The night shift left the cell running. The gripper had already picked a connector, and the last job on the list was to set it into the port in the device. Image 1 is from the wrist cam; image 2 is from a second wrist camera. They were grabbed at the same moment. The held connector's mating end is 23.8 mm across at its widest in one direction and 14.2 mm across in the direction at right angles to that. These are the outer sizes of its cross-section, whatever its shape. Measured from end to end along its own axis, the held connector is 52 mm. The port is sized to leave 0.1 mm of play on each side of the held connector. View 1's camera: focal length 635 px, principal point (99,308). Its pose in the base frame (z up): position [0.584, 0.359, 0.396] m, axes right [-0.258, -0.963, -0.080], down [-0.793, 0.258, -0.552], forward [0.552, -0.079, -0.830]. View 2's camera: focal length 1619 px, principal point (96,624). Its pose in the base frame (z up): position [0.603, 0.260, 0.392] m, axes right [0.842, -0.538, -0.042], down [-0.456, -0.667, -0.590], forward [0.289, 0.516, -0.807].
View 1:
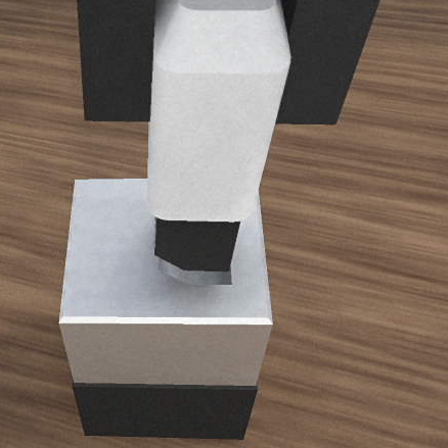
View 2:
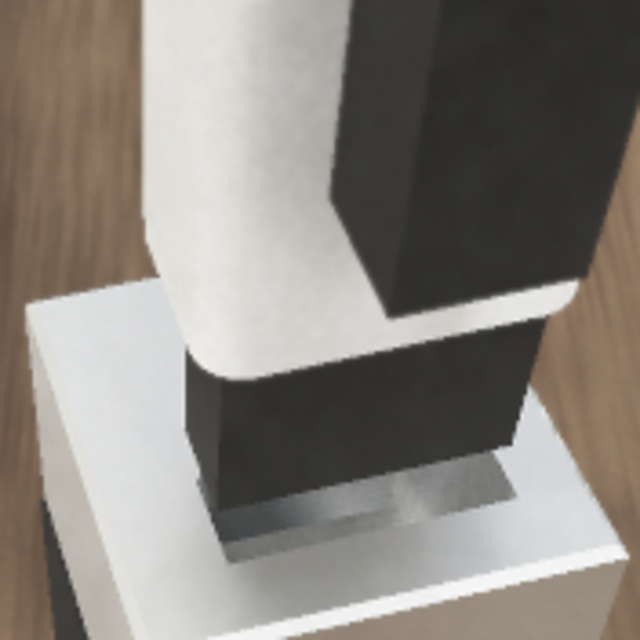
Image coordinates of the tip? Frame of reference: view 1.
(190,224)
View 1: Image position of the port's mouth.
(193,237)
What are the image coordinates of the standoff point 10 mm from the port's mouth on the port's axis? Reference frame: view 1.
(195,204)
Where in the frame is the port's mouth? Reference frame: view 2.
(344,464)
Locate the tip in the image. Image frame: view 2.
(334,412)
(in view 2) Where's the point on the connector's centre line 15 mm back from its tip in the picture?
(353,272)
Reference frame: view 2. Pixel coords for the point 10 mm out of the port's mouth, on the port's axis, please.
(355,376)
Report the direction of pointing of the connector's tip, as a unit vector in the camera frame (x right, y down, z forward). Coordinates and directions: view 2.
[0.03, 0.55, 0.83]
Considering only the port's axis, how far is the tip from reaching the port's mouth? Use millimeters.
5.4 mm
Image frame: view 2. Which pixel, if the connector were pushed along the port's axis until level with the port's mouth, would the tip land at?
(329,458)
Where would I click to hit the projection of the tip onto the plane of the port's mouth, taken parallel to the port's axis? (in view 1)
(189,241)
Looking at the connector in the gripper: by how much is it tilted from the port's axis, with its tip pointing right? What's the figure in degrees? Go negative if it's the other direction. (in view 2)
-1
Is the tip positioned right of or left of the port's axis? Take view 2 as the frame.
left
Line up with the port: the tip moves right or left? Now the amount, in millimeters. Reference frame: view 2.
right, 1.2 mm
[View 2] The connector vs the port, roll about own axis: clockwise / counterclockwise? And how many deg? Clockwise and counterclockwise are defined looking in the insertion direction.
0°
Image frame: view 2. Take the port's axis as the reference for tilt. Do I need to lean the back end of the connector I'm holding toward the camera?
No.
